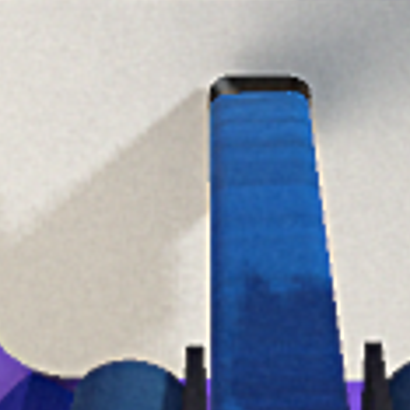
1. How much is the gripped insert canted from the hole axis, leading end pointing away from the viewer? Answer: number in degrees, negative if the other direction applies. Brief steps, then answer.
If it were straight, the gripped insert would be seen about 33° from end-on
It's seen about 38° from end-on
Its back end leans 38 - 33 = 5° away from the viewer, so its leading end points toward the viewer
Answer: -5
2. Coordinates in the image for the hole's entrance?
[259, 119]
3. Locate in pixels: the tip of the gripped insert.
[259, 133]
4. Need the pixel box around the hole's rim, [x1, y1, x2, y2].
[208, 74, 312, 161]
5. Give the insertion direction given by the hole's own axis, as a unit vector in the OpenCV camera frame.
[-0.01, -0.56, 0.83]
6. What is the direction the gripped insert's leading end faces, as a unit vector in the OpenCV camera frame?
[-0.05, -0.63, 0.78]
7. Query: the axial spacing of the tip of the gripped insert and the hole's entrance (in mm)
4.3 mm
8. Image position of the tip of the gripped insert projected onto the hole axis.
[259, 139]
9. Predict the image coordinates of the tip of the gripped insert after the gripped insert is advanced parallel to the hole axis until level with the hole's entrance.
[259, 112]
